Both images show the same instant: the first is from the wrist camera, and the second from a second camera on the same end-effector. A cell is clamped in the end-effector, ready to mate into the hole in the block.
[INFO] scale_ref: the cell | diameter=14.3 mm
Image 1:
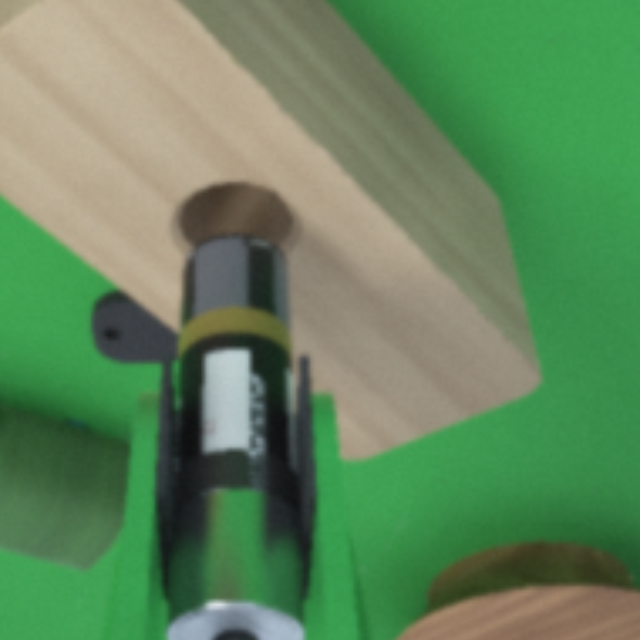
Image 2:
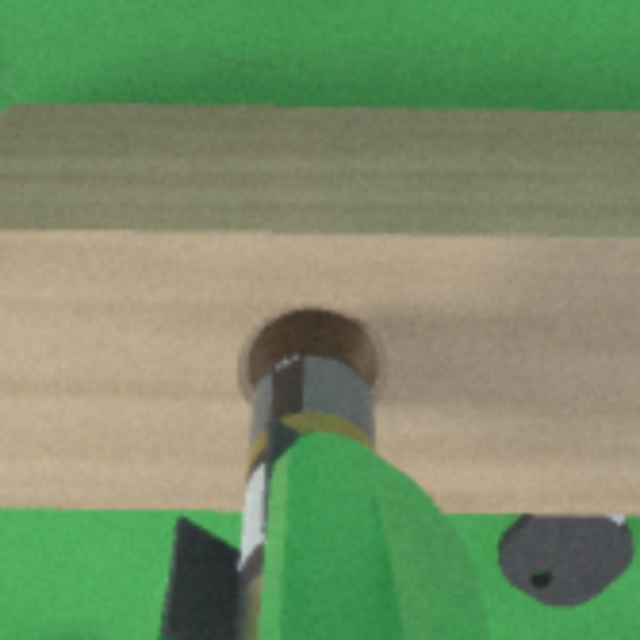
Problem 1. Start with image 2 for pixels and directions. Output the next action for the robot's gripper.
It's lined up and straight, so slide it straight in.
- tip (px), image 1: (235, 267)
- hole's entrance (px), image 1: (235, 228)
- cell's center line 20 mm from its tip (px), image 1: (235, 391)
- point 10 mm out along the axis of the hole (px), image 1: (235, 283)
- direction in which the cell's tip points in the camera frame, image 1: [0.00, -0.67, 0.74]
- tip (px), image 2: (312, 404)
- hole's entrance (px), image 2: (312, 372)
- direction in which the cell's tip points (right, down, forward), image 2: [0.00, -0.60, 0.80]
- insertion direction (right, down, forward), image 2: [0.00, -0.60, 0.80]
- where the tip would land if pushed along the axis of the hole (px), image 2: (312, 372)
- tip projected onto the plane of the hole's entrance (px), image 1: (235, 228)
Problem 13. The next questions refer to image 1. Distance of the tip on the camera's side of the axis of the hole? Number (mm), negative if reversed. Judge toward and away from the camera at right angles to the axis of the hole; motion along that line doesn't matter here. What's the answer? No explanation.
0.0
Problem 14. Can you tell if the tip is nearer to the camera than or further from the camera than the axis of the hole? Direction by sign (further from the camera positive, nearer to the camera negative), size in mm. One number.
0.0
